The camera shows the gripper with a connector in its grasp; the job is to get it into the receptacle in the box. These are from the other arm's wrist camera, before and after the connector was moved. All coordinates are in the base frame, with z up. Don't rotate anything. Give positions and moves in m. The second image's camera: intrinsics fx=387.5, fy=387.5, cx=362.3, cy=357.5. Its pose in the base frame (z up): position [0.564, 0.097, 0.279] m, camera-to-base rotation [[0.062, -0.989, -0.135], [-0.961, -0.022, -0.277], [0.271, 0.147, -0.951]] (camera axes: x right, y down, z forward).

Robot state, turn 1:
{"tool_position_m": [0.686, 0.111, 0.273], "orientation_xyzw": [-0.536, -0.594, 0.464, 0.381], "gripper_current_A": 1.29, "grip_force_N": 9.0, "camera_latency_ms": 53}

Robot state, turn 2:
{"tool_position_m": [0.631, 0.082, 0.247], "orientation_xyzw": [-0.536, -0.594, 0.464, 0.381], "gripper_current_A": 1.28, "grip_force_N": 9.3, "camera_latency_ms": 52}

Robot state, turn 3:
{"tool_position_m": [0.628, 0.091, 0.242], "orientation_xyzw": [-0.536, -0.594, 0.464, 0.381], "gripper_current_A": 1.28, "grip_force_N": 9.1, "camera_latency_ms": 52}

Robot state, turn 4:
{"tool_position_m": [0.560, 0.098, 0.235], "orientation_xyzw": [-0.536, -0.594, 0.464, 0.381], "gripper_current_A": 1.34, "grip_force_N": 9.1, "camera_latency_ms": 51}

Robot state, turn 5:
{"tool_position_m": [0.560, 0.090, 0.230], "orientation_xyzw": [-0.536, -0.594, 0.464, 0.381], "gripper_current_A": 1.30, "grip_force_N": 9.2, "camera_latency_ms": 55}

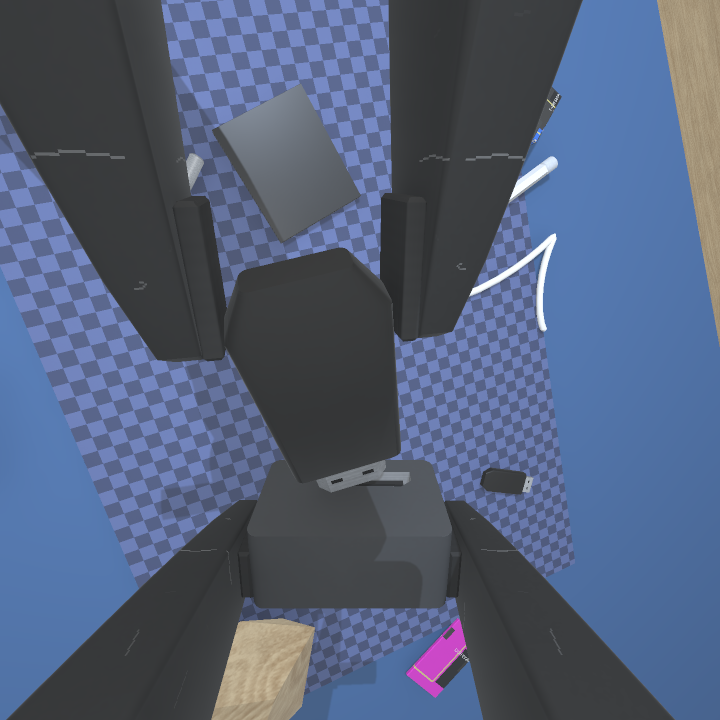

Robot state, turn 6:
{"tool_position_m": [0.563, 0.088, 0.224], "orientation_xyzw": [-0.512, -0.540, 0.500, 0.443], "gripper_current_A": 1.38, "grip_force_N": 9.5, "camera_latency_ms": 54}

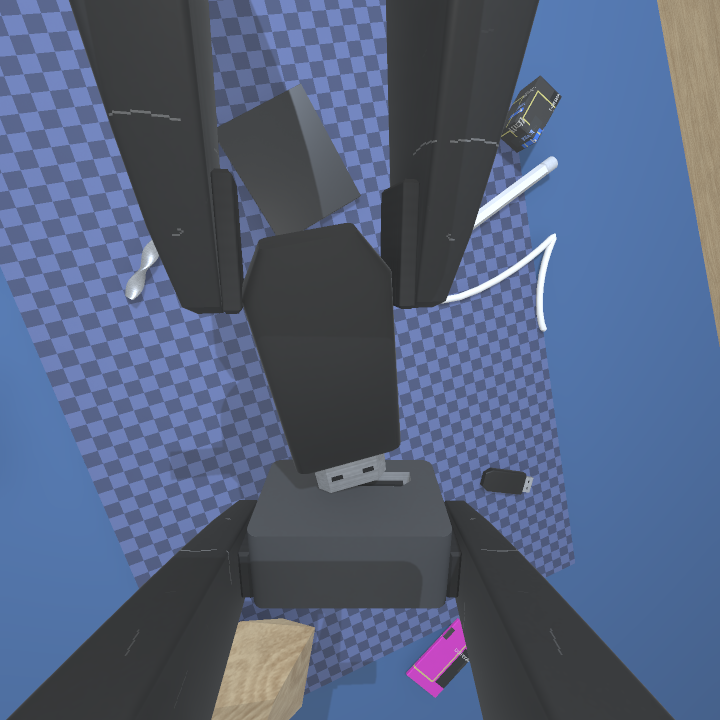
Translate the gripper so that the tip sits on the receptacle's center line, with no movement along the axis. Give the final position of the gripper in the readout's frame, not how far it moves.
[0.564, 0.083, 0.223]
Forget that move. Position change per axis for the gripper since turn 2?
[-0.068, 0.006, -0.023]
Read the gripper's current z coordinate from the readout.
0.224
